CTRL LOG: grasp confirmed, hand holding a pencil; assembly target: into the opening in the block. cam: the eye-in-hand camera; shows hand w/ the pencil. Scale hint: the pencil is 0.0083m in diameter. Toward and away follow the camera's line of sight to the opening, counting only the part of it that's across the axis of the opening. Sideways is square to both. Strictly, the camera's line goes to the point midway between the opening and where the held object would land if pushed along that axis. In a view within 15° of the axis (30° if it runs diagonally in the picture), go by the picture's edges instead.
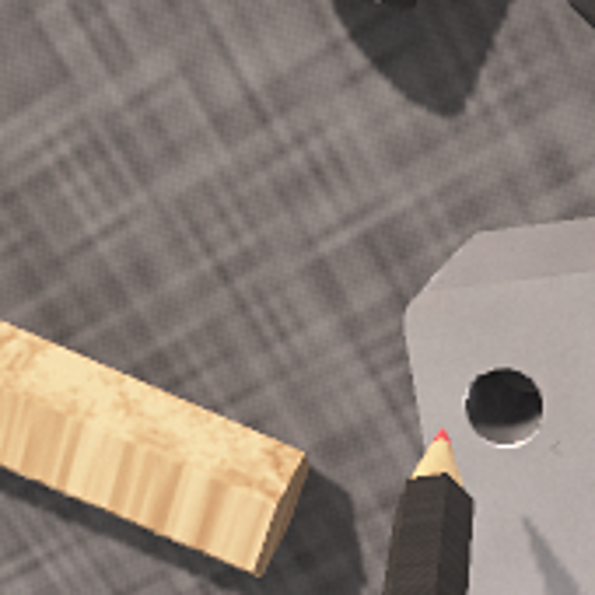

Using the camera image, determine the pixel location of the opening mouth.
(504, 408)
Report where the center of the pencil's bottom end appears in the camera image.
(442, 432)
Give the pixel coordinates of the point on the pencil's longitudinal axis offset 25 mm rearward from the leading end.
(429, 550)
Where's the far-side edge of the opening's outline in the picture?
(485, 440)
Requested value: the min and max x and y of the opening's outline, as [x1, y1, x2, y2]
[465, 369, 542, 445]
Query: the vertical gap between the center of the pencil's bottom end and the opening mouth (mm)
15.4 mm
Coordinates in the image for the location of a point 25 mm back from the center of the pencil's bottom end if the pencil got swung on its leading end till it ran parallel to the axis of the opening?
(395, 510)
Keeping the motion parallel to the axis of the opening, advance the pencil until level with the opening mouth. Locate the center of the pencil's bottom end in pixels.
(466, 394)
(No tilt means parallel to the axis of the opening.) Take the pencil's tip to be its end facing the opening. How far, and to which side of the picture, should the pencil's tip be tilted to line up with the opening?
11.0° to the right
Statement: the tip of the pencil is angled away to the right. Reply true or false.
false
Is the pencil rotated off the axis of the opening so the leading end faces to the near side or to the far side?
near side
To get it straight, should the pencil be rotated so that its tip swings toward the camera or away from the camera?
Away from the camera
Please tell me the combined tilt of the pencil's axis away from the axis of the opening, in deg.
12.1°
